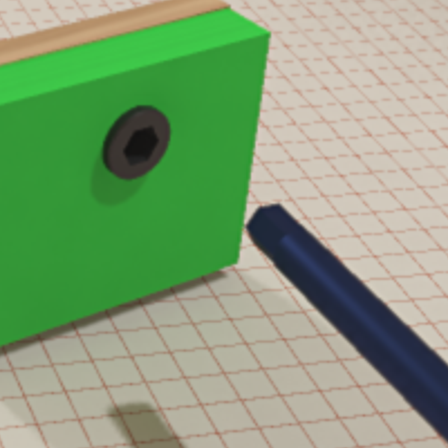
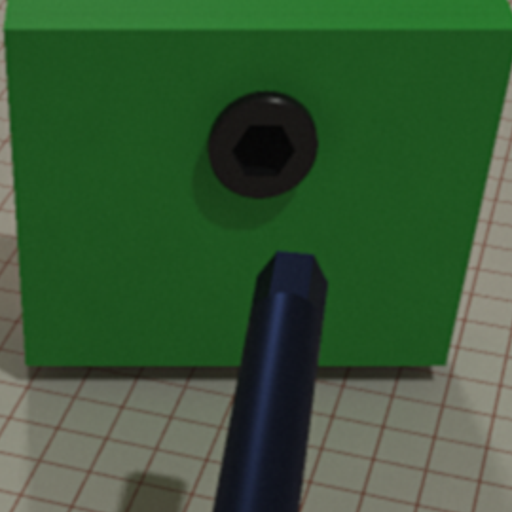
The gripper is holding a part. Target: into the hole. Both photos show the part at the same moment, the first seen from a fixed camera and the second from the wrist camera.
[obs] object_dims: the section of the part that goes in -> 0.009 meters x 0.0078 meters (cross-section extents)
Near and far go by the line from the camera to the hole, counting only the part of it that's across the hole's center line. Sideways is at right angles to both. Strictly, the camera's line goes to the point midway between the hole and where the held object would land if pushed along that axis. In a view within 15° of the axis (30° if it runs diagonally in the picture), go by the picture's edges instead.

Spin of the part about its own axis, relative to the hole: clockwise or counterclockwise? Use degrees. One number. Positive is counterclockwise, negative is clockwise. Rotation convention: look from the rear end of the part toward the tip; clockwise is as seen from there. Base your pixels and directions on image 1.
0.0
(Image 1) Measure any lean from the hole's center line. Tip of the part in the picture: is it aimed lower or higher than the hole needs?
higher
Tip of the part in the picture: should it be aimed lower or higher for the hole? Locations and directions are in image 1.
lower
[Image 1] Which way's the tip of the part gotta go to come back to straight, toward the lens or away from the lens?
Toward
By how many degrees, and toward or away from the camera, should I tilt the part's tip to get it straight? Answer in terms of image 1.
7.4 degrees, toward the camera.
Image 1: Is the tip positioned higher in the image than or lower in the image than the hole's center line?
higher
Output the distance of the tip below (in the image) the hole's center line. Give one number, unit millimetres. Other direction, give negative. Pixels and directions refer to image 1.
-2.1
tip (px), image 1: (264, 221)
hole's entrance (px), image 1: (141, 145)
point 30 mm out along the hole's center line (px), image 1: (243, 220)
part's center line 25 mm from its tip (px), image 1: (344, 300)
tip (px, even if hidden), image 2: (292, 276)
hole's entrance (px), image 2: (263, 151)
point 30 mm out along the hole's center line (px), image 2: (280, 270)
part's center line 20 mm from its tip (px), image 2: (277, 376)
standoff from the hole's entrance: 34.1 mm
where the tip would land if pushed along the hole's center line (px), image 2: (272, 139)
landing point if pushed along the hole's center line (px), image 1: (146, 136)
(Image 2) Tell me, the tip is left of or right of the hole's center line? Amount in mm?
1.4 mm right
